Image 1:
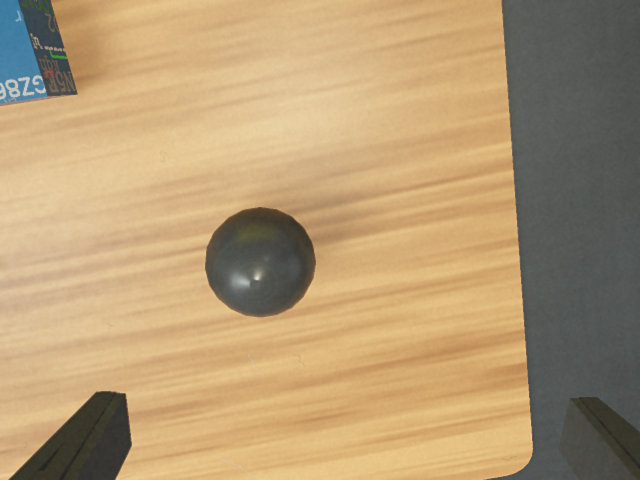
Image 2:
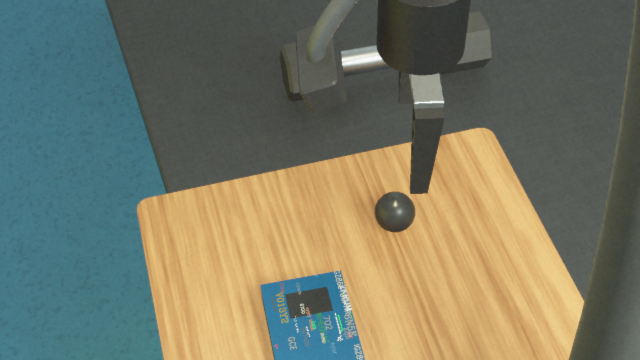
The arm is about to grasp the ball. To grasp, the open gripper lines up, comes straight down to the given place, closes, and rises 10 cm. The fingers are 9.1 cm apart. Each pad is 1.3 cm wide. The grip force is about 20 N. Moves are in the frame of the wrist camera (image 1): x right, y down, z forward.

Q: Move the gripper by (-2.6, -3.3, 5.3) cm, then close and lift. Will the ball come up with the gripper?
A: Yes

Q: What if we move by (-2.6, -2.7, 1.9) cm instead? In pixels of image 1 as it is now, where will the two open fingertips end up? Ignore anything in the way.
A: (54, 280) and (420, 287)

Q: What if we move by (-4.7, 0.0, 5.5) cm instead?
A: (52, 354) and (334, 358)

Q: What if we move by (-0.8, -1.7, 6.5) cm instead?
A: (183, 298) and (445, 302)

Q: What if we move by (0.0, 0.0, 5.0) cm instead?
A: (194, 358) and (482, 362)

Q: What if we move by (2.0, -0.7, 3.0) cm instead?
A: (247, 350) and (578, 355)
